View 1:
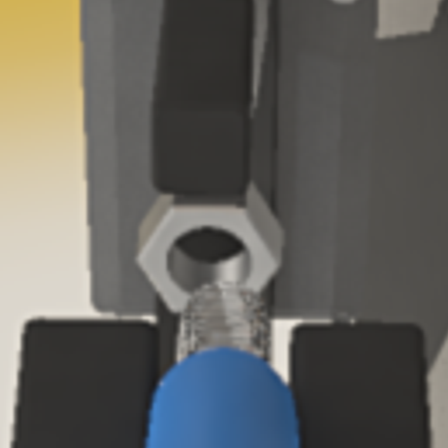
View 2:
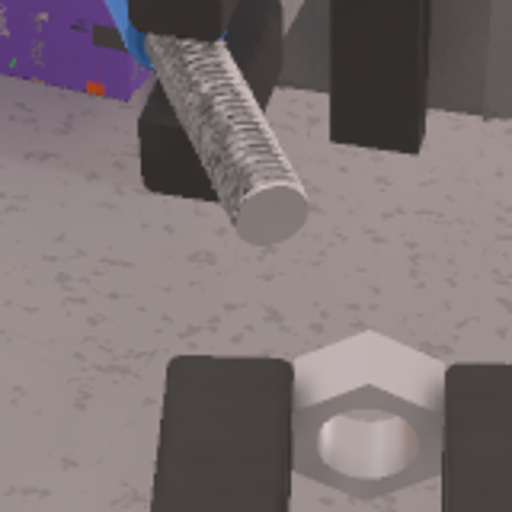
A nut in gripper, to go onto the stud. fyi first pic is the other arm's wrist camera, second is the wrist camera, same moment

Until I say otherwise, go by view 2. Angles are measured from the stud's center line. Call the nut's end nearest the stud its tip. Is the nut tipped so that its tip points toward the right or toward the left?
Its tip points toward the right.
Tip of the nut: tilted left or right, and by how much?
Right by 20°
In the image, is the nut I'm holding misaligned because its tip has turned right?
Yes
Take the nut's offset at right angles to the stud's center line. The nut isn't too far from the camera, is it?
No, it isn't.
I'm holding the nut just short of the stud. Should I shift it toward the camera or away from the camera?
I should shift it away from the camera.
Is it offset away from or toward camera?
Toward
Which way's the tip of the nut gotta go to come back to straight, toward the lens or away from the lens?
Toward
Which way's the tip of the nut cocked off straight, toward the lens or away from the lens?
Away
